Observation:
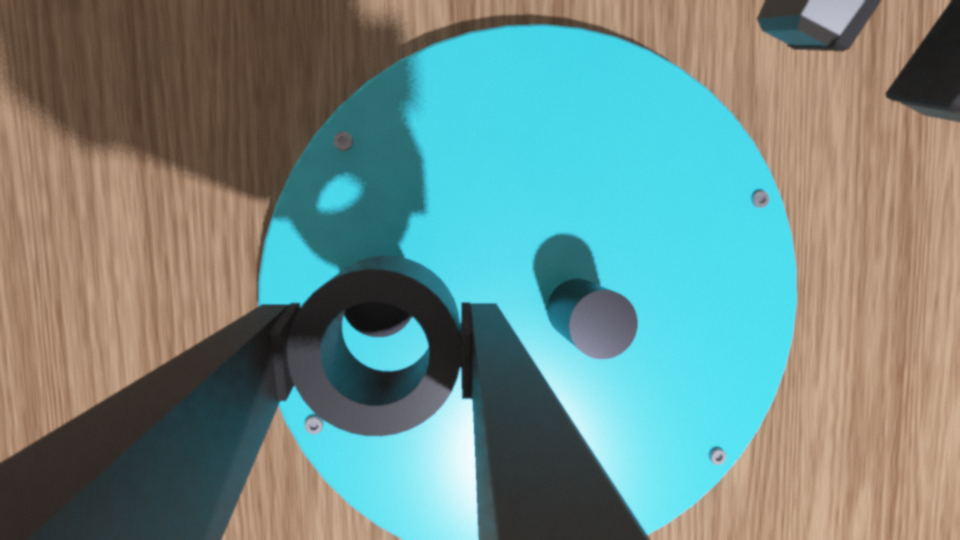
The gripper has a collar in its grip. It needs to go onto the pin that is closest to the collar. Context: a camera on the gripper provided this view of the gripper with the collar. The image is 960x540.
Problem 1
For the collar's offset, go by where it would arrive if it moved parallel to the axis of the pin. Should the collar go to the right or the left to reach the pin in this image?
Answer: The left

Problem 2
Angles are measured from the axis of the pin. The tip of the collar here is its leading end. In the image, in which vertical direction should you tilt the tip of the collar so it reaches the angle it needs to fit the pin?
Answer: Down

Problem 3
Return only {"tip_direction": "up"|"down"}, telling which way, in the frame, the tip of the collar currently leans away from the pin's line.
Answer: {"tip_direction": "up"}

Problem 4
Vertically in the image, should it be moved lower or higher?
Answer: Higher

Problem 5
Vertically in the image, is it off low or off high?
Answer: Low

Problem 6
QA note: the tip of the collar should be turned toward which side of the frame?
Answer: Left

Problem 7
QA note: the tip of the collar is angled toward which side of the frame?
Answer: Right

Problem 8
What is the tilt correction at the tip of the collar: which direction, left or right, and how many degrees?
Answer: Left, 4°
